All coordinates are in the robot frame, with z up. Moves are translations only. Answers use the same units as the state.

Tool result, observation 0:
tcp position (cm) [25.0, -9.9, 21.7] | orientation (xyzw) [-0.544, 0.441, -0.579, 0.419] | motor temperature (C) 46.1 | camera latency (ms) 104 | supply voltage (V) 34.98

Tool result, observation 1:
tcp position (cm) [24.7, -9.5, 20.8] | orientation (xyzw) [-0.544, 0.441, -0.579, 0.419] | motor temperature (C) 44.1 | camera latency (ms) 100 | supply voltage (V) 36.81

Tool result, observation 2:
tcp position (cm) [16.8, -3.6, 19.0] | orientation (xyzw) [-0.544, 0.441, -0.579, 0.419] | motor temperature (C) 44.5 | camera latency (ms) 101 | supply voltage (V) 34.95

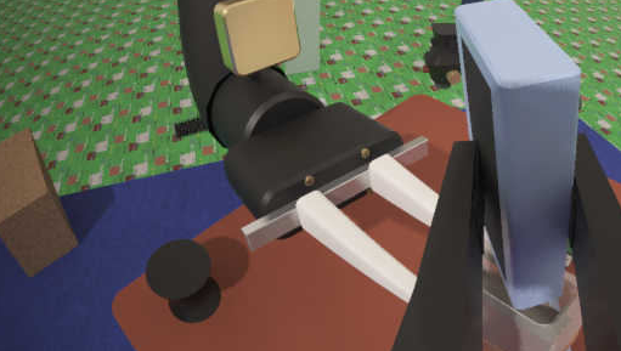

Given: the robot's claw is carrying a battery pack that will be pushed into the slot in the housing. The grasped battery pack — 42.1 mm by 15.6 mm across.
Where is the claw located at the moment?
[16.8, -3.6, 19.0]

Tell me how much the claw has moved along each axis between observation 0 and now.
[-8.2, 6.3, -2.7]
